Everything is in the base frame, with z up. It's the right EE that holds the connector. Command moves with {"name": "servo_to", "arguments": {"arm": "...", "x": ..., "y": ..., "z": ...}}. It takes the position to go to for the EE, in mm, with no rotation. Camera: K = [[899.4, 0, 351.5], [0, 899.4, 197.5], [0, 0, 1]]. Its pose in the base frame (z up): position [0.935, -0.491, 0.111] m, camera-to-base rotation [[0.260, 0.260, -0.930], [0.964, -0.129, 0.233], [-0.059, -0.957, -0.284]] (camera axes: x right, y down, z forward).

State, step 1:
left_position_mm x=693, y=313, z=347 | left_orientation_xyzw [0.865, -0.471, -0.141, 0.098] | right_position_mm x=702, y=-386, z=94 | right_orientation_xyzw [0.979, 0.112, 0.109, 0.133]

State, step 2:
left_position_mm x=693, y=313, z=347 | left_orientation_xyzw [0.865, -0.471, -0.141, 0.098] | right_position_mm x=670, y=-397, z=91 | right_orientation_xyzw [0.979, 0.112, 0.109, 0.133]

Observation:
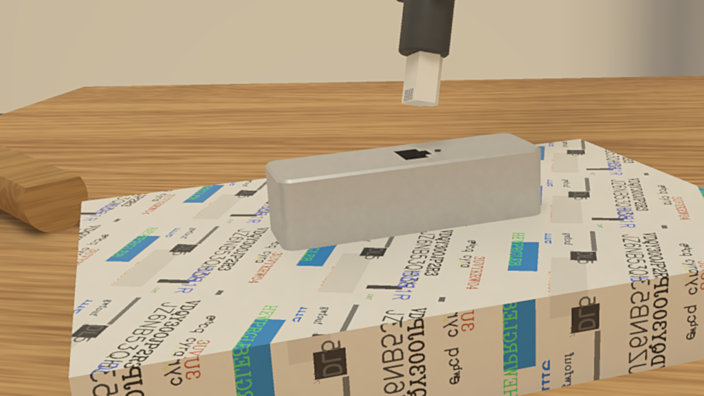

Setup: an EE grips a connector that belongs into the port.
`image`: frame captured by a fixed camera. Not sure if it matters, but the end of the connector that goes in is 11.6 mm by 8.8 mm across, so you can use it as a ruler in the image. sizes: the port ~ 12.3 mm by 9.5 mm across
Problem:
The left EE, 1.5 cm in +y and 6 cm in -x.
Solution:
{"name": "servo_to", "arguments": {"arm": "left", "x": 633, "y": 328, "z": 347}}
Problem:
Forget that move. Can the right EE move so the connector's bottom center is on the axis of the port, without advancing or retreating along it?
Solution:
{"name": "servo_to", "arguments": {"arm": "right", "x": 676, "y": -402, "z": 91}}
